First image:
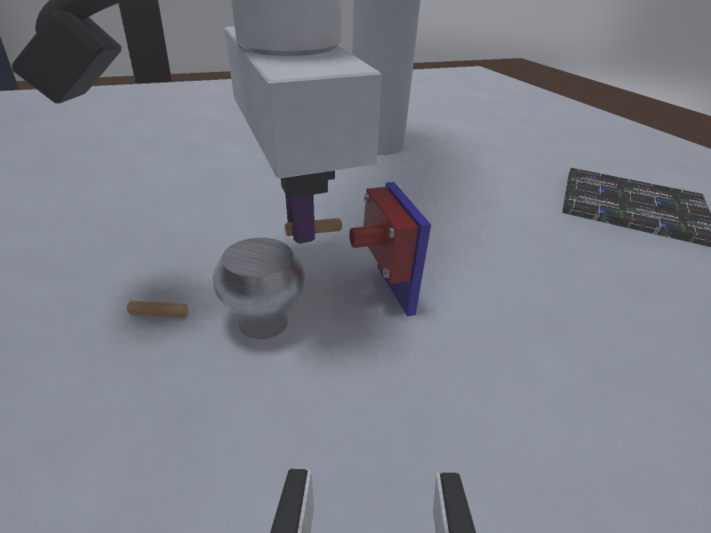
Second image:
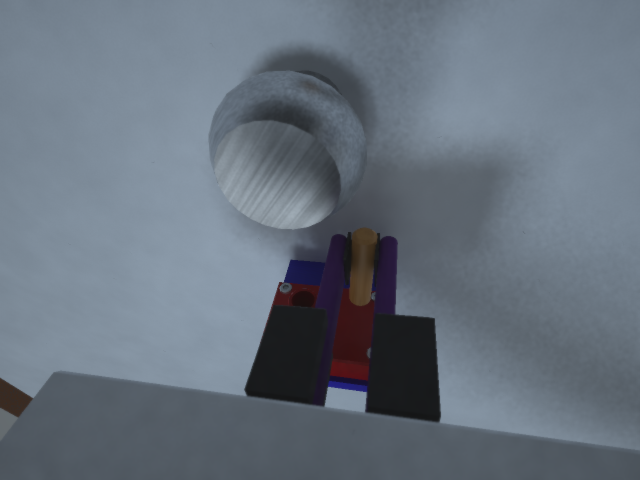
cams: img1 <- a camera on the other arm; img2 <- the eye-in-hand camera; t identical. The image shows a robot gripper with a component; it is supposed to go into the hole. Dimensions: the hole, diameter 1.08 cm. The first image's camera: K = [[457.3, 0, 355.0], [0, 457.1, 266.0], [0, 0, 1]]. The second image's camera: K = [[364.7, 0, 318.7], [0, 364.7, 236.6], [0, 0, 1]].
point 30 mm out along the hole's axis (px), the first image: [309, 243]
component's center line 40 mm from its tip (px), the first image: [286, 229]
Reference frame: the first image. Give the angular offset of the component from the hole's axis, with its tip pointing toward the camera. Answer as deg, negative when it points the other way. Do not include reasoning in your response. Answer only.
1
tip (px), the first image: [340, 224]
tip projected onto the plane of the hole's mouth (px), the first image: [341, 224]
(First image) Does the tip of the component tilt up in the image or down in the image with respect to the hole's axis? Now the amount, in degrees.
down, 1 degree
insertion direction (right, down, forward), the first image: [0.95, -0.13, 0.28]
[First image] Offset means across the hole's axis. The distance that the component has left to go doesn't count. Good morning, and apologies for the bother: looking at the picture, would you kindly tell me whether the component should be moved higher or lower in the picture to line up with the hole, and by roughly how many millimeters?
Lower, by 11 mm
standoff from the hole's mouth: 0 mm
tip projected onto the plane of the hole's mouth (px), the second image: [359, 299]
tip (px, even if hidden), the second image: [359, 298]
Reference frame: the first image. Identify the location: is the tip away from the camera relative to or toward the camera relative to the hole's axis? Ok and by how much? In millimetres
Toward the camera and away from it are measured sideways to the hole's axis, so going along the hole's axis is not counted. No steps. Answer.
away, 24 mm
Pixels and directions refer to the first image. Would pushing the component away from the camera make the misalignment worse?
Yes
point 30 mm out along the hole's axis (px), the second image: [296, 255]
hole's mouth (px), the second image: [303, 300]
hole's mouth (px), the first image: [351, 238]
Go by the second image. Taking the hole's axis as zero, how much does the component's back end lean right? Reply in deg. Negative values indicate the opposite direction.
2
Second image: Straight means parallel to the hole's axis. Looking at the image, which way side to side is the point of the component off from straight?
Left
